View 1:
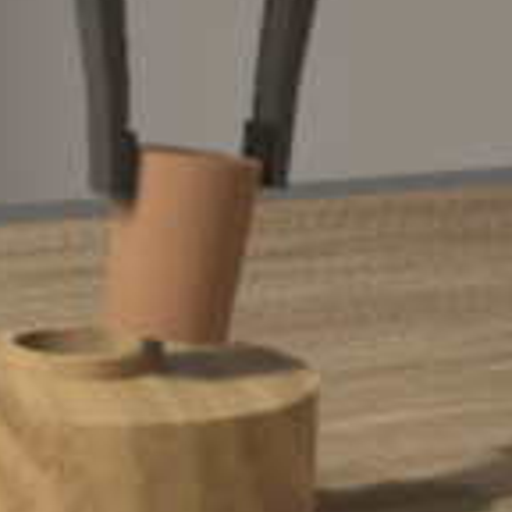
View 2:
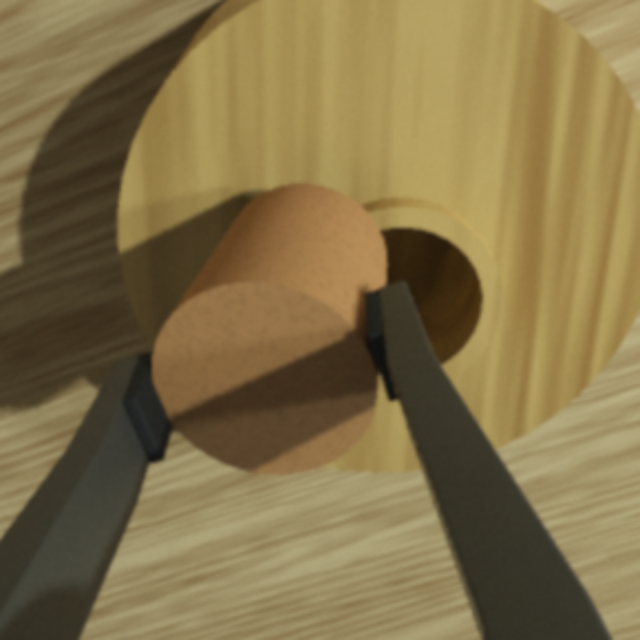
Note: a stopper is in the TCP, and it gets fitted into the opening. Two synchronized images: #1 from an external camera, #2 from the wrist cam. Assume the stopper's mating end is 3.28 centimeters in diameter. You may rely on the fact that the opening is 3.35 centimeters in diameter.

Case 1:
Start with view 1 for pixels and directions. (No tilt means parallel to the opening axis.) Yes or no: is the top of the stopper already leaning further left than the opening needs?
no
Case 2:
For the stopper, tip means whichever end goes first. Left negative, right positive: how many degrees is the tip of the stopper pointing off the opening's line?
-7°
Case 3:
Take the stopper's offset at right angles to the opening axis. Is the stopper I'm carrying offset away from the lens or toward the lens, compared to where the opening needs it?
It's offset toward the lens.
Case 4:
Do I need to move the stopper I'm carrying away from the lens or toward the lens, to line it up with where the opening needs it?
I need to move it away from the lens.
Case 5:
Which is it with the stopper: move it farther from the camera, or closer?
Move it farther from the camera, 8.4 mm.
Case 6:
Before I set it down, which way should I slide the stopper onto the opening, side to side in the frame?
Left
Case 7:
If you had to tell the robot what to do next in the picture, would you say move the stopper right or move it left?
I'd say move it left.
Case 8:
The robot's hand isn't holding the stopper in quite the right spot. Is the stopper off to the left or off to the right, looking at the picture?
It's off to the right.
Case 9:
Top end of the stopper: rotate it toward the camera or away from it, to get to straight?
Toward
